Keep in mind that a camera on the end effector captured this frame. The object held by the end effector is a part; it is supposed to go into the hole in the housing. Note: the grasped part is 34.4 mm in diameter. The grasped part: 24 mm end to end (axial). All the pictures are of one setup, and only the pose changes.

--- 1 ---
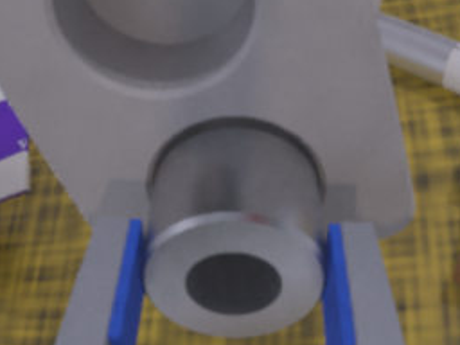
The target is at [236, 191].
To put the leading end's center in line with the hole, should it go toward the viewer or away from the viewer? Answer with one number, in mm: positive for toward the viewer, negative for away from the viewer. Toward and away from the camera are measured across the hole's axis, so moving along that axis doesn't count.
0.0
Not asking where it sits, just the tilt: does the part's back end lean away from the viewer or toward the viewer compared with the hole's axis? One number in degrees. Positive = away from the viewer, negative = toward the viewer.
0
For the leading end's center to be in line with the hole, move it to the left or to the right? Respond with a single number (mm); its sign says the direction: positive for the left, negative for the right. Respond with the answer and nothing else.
0.0
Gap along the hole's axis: 1.4 mm

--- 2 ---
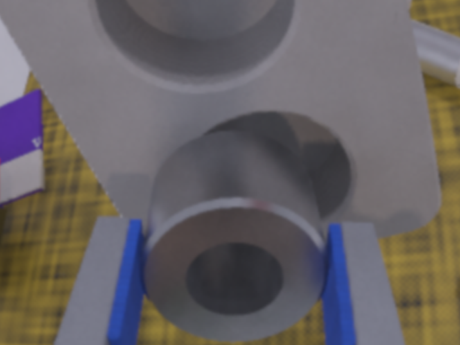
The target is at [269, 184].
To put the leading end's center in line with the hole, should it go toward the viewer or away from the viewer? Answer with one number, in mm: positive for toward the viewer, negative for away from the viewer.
+1.0
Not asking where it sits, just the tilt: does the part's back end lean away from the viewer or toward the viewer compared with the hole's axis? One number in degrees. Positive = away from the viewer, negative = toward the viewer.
-7
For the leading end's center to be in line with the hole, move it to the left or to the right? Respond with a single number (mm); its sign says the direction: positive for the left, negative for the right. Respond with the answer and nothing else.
-7.9
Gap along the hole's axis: 4.7 mm

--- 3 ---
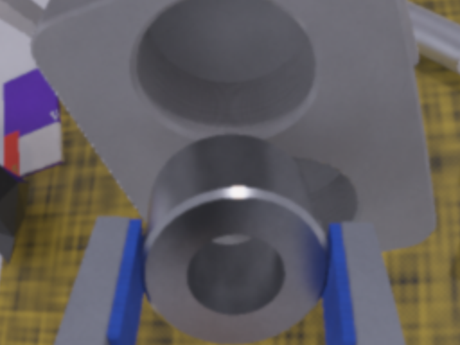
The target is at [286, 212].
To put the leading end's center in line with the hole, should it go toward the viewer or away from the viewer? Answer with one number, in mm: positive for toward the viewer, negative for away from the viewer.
-16.7
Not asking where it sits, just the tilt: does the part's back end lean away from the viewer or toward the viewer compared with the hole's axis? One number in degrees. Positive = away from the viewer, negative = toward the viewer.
-20
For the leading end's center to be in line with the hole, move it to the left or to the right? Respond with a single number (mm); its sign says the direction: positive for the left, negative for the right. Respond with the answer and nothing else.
-12.8
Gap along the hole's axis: 12.9 mm

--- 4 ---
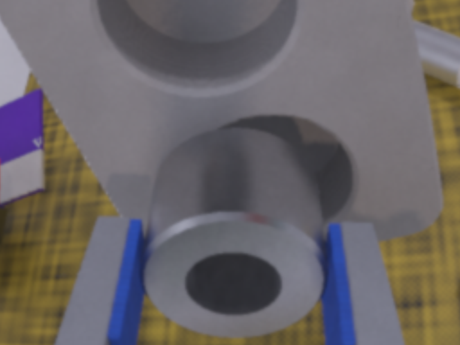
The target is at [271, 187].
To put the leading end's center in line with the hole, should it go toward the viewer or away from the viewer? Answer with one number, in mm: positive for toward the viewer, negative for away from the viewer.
-1.5
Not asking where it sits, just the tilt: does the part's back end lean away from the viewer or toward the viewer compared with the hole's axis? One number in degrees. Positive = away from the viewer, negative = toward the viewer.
0
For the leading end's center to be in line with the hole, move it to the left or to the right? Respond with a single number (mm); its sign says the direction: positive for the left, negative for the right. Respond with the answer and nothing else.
-7.5
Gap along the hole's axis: 4.1 mm

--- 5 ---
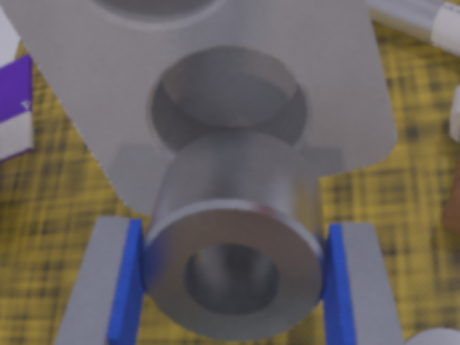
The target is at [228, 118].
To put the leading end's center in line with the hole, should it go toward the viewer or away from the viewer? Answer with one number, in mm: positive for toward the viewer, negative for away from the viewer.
+7.0
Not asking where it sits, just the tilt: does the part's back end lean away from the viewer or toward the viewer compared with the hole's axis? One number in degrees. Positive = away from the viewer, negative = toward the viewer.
-9
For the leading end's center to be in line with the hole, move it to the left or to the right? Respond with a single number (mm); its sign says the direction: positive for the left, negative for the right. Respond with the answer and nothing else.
+3.0
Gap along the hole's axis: 19.9 mm

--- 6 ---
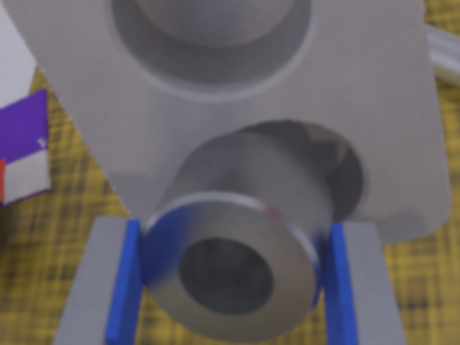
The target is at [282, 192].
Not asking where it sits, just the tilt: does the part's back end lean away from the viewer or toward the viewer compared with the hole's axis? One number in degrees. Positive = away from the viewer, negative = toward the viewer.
-11
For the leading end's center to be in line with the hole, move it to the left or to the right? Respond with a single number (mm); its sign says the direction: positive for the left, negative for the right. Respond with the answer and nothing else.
-6.7
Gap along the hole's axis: 4.7 mm
